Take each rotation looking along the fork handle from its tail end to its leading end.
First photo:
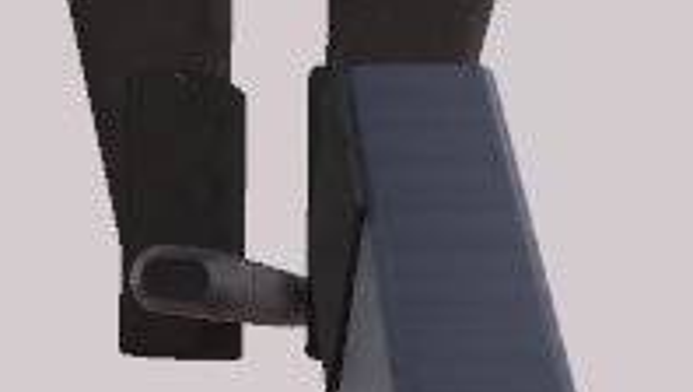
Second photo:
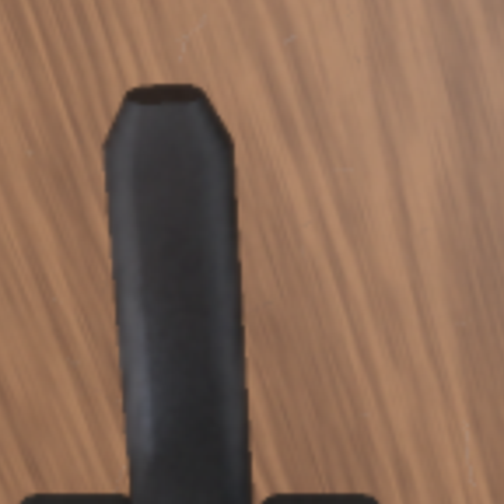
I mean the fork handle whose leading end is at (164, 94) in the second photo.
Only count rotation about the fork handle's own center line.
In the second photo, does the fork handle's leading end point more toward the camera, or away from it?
toward

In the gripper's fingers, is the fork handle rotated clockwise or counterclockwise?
counterclockwise
